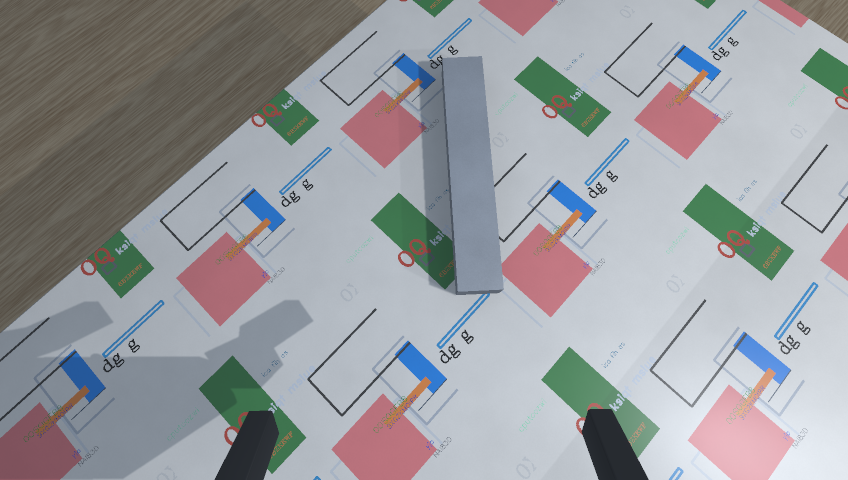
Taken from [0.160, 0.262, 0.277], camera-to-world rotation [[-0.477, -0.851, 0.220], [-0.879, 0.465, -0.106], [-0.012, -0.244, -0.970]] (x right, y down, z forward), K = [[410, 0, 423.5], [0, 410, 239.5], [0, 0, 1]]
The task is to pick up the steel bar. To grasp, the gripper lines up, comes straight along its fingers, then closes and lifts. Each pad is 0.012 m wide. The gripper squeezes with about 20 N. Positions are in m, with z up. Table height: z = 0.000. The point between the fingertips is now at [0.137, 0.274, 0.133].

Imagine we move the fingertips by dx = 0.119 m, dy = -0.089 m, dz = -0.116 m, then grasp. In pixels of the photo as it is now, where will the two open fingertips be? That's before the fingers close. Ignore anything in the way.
[386, 161] and [533, 159]

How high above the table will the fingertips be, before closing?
0.017 m

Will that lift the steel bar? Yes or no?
Yes

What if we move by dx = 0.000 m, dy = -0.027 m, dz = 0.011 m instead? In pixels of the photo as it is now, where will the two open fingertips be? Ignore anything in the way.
[343, 384] and [670, 382]

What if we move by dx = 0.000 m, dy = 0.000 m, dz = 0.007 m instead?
[268, 426] and [592, 425]
